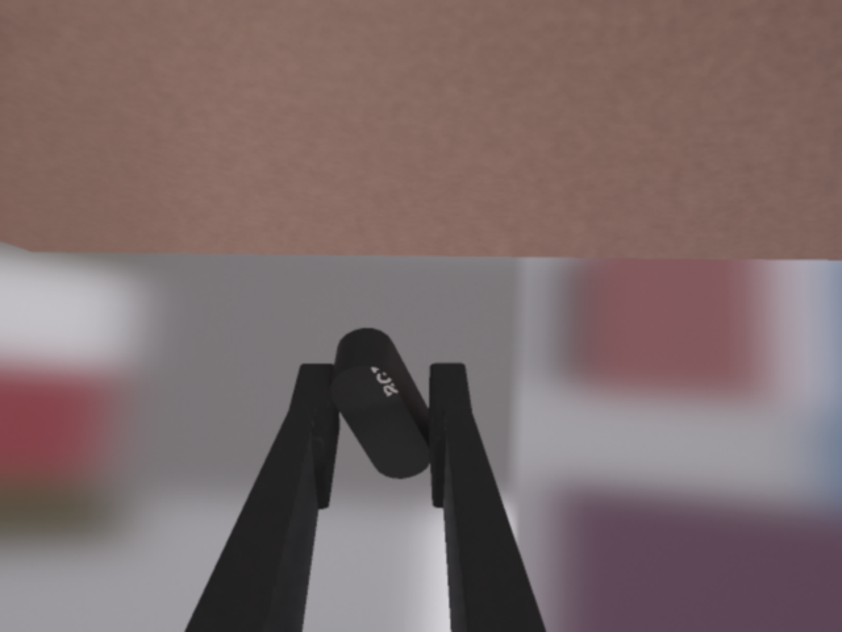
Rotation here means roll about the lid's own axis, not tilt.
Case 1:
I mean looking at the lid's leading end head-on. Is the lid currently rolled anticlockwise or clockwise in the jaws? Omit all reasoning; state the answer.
clockwise
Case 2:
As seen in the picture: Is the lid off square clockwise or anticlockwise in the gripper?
anticlockwise
